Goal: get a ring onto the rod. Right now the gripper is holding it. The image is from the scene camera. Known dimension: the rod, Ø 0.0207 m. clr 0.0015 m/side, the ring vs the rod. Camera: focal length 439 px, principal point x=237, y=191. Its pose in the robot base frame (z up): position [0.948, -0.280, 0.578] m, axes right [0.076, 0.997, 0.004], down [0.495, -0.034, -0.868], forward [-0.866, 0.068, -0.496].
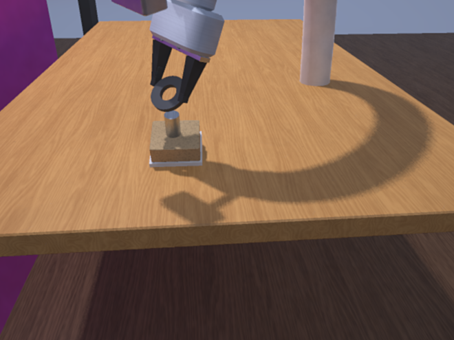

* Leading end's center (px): x=170, y=95
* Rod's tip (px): x=171, y=114
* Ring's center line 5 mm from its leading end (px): x=168, y=93
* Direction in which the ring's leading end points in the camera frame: [0.31, 0.34, 0.89]
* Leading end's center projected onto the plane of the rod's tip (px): x=172, y=111

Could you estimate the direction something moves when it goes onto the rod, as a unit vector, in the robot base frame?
[-0.25, 0.00, -0.97]

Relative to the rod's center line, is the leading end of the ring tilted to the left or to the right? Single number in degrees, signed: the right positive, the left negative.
+23

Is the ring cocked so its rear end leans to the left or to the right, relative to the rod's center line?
Left

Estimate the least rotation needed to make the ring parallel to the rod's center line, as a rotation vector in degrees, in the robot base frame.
[-21, -23, 5]

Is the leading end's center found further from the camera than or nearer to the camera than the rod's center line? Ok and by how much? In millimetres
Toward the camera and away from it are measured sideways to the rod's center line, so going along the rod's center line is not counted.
Can't tell exactly from this view: somewhere between 1 mm further and 12 mm further. A closer look or another angle would help.

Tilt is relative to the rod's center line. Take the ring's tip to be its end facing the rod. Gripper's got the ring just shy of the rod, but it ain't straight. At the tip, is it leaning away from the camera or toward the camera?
Away

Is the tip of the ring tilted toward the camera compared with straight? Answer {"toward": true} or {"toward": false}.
{"toward": false}

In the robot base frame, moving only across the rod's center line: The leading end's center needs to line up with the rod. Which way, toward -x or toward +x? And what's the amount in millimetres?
Can't tell exactly from this view: somewhere between 4 mm +x and 15 mm +x. A closer look or another angle would help.

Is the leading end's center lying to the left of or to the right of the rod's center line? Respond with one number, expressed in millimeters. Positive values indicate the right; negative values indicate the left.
+1

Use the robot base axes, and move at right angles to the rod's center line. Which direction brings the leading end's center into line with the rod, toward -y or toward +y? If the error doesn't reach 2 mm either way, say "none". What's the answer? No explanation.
none
